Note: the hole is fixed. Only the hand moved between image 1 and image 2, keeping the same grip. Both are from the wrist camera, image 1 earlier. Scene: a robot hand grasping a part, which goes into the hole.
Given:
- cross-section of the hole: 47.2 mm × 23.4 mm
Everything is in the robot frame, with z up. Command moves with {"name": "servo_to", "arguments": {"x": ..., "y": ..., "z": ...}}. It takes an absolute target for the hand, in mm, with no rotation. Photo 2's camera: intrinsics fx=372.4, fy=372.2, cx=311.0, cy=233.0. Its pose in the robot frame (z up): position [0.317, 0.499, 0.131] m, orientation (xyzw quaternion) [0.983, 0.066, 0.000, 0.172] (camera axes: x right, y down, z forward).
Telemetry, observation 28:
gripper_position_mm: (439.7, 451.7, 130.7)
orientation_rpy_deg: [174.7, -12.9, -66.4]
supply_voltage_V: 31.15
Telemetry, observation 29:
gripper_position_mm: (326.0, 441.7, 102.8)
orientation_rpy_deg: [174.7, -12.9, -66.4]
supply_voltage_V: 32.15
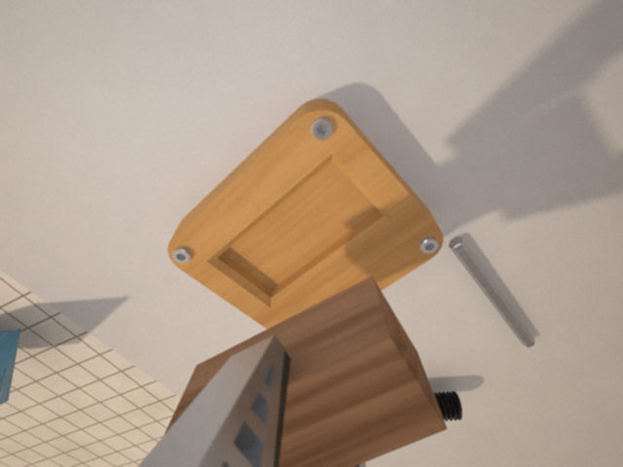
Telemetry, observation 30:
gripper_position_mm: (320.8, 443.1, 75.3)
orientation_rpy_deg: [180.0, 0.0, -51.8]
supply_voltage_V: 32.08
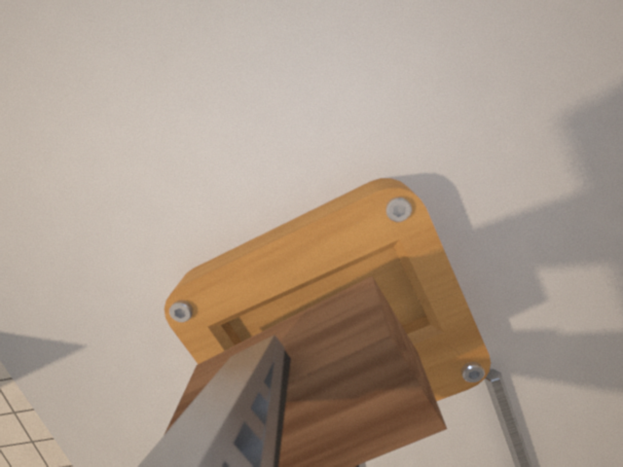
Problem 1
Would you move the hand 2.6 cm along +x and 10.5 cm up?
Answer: {"name": "servo_to", "arguments": {"x": 346.8, "y": 443.1, "z": 180.3}}
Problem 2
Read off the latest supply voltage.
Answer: 32.08 V
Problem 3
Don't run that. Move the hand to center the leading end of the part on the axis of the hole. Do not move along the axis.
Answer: {"name": "servo_to", "arguments": {"x": 325.0, "y": 446.2, "z": 75.3}}
